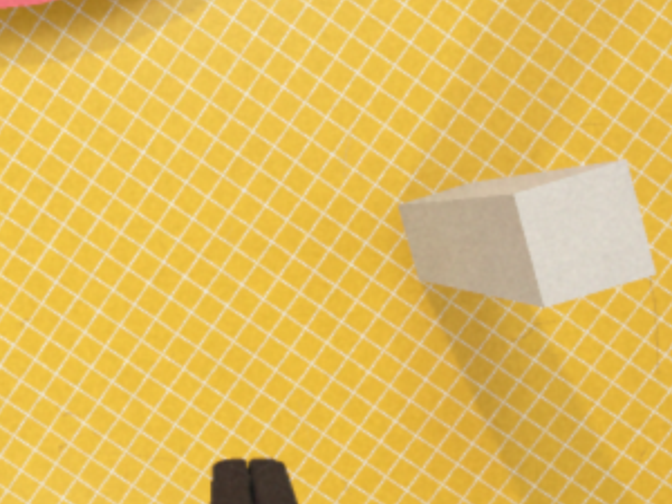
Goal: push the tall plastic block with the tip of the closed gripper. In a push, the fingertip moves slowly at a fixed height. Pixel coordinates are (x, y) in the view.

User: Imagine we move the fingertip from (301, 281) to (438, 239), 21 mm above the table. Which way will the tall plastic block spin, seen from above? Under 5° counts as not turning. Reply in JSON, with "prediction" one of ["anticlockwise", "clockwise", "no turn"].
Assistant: {"prediction": "no turn"}
